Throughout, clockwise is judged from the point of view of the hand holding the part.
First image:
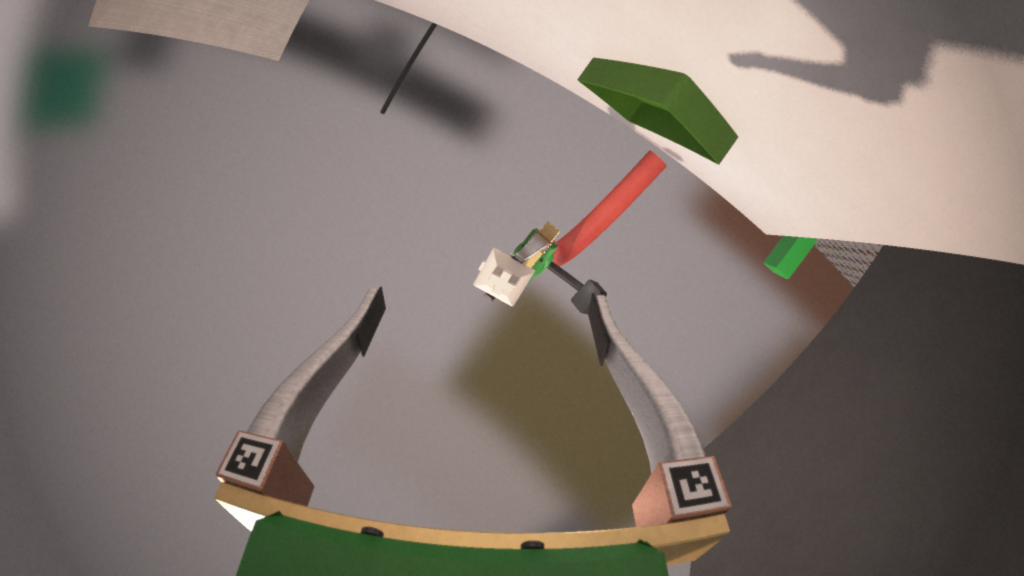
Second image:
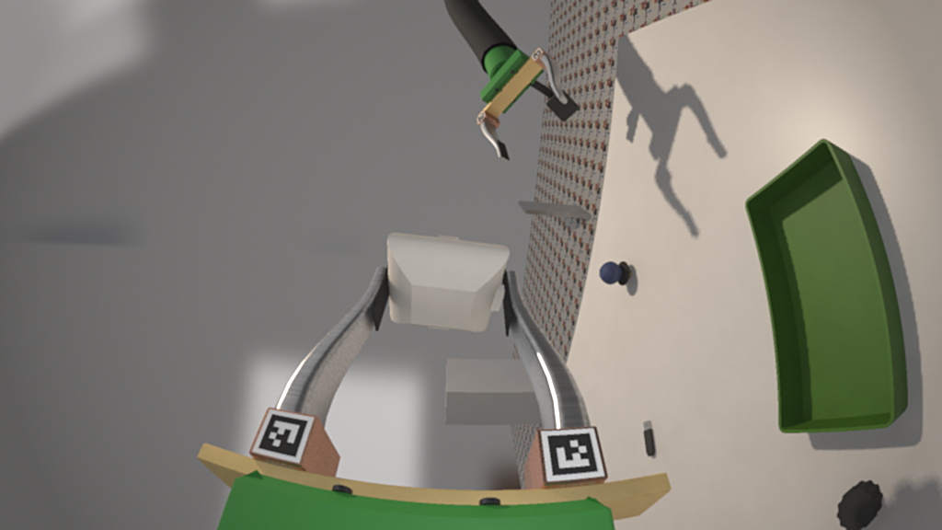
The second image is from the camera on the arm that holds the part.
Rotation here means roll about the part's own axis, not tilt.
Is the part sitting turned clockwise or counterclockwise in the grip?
clockwise
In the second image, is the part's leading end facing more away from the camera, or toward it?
away
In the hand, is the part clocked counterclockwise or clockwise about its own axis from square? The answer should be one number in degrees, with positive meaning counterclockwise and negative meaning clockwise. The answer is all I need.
-7
